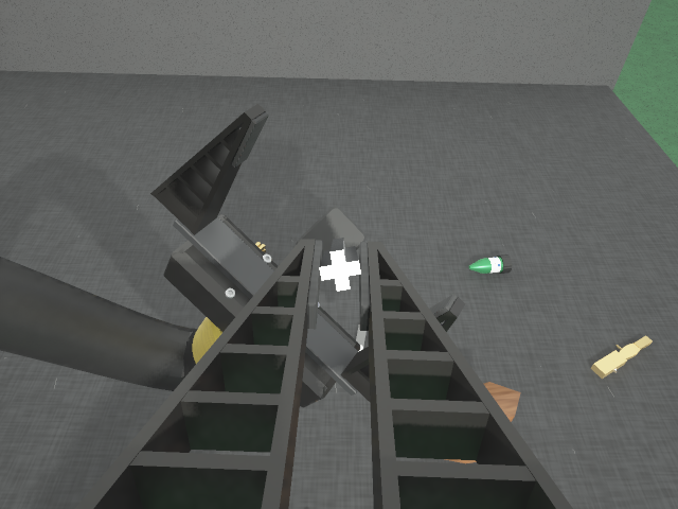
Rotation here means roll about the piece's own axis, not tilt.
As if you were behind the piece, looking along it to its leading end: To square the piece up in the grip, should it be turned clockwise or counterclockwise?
Clockwise
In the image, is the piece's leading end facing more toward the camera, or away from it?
Away
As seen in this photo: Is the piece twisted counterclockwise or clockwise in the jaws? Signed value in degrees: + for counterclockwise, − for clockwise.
12
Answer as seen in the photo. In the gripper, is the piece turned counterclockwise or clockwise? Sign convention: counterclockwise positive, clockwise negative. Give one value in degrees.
12
